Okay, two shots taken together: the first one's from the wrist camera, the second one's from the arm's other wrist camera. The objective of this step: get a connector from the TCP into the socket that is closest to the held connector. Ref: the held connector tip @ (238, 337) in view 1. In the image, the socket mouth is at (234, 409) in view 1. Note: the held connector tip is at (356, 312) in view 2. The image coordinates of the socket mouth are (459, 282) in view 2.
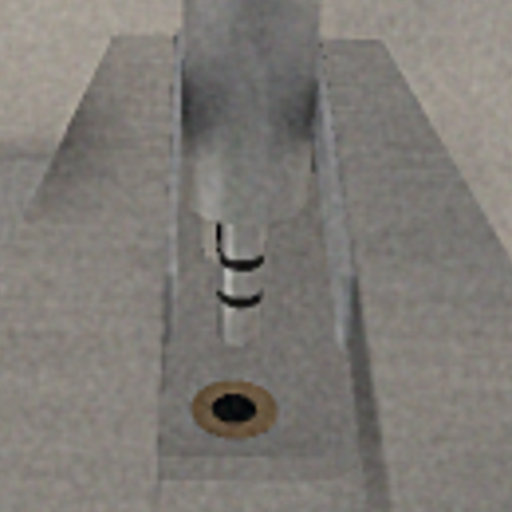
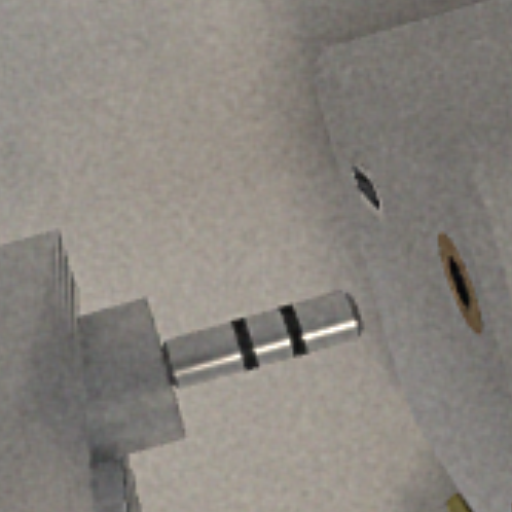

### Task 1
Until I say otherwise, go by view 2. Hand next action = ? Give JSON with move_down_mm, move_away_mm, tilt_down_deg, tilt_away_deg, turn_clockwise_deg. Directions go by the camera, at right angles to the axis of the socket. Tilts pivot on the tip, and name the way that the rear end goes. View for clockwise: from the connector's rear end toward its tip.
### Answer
{"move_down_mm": 0.0, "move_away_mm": 0.1, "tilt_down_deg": 0, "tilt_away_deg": 0, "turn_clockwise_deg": 0}
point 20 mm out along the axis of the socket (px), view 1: (242, 206)
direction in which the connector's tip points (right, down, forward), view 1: [-0.02, 0.88, 0.48]
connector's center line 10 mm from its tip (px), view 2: (220, 351)
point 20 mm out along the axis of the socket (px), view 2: (186, 361)
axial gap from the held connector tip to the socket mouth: 7.5 mm
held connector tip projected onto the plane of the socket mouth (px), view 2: (460, 282)
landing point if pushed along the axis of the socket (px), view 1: (235, 410)
